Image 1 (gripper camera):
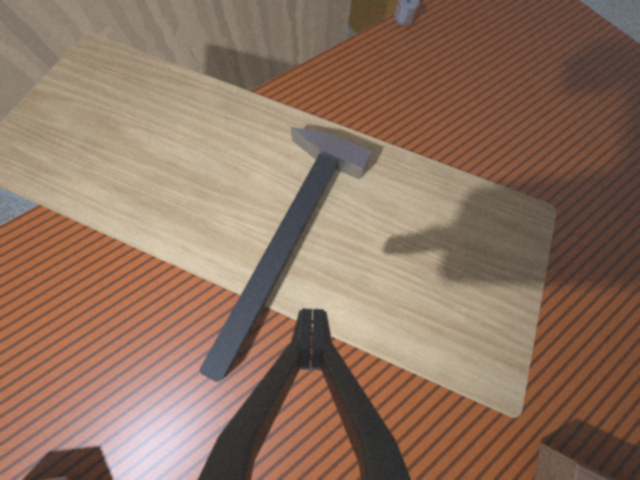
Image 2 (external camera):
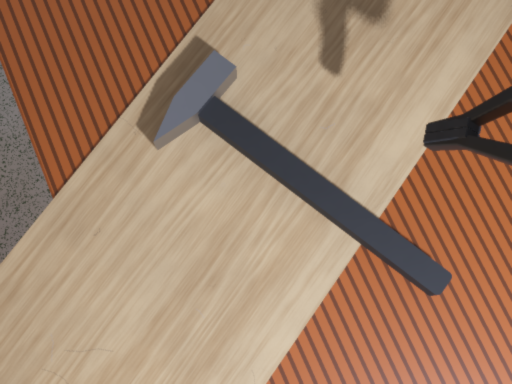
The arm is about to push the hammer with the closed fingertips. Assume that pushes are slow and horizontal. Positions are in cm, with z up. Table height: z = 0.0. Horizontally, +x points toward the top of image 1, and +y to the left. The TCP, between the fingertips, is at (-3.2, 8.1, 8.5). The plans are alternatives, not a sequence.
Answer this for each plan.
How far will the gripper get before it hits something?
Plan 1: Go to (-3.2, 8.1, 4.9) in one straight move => All the way
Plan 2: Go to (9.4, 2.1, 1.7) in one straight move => All the way
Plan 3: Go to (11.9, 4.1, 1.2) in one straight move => About 15.3 cm
